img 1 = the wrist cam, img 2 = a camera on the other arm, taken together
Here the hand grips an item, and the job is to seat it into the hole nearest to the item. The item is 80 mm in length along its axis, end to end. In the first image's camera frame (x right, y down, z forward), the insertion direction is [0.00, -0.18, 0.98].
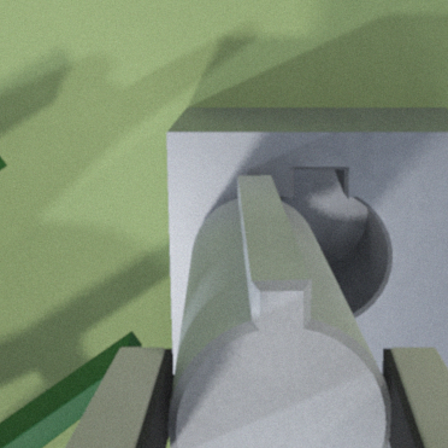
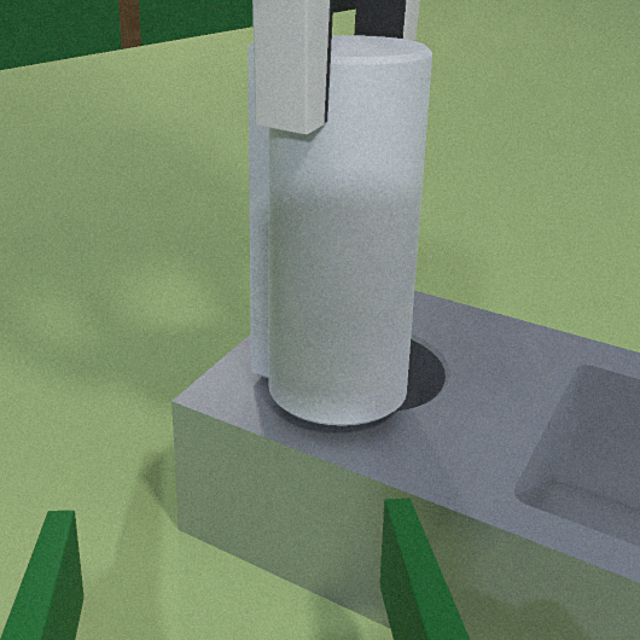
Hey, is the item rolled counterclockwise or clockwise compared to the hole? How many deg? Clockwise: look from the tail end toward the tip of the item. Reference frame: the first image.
0.0°
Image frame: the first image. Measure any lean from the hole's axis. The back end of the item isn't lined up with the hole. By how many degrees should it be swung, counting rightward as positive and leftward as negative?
-4.4°
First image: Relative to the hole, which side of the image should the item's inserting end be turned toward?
Right
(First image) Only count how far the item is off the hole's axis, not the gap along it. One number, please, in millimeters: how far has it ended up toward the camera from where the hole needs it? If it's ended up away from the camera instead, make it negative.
+2 mm
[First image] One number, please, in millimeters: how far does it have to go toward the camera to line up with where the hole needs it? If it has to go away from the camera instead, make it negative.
-2 mm
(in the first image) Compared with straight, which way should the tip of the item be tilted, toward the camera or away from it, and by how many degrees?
Toward the camera, 3.2°
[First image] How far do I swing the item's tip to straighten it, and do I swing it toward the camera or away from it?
3.2°, toward the camera
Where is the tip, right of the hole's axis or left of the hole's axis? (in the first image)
left
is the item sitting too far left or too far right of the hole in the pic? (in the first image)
too far left
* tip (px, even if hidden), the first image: [254, 256]
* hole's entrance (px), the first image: [318, 258]
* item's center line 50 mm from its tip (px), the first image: [267, 338]
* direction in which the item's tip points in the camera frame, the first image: [-0.07, -0.12, 0.99]
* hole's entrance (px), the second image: [371, 365]
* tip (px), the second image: [337, 391]
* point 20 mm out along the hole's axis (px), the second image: [377, 296]
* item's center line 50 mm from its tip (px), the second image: [344, 188]
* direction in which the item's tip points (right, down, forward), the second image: [0.00, 0.91, 0.42]
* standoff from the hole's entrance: 2 mm
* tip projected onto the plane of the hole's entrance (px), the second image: [336, 396]
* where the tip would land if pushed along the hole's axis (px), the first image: [254, 253]
